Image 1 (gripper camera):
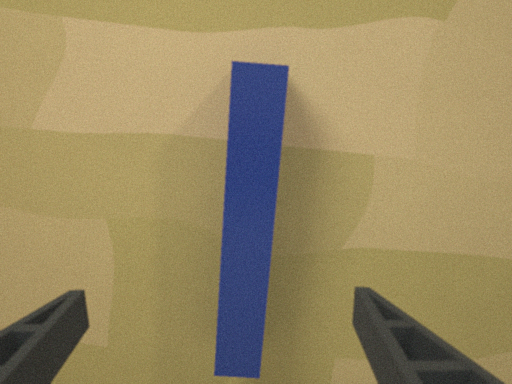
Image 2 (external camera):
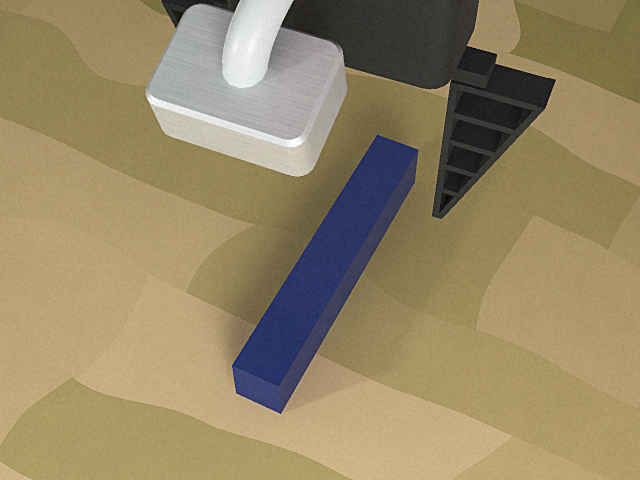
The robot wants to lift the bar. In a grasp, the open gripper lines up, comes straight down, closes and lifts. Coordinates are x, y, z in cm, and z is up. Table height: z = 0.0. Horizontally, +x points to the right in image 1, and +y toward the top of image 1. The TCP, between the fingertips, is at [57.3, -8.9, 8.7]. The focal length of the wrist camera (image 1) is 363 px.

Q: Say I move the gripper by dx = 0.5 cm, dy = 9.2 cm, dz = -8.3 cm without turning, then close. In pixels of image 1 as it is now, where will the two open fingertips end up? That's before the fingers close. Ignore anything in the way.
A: [152, 30] and [329, 29]

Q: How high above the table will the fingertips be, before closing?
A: 0.5 cm

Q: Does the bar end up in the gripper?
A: No

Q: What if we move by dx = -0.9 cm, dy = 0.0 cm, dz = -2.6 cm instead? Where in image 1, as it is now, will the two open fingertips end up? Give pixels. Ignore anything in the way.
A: [94, 268] and [311, 266]

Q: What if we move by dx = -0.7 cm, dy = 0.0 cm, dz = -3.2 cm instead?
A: [105, 262] and [314, 260]
